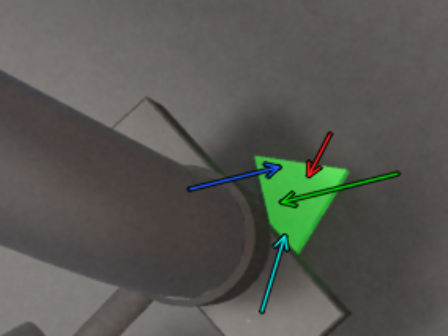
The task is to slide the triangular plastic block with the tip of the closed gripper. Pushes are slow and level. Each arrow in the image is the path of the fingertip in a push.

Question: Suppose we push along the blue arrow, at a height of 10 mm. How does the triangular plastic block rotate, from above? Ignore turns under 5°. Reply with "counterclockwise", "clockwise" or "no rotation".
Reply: clockwise
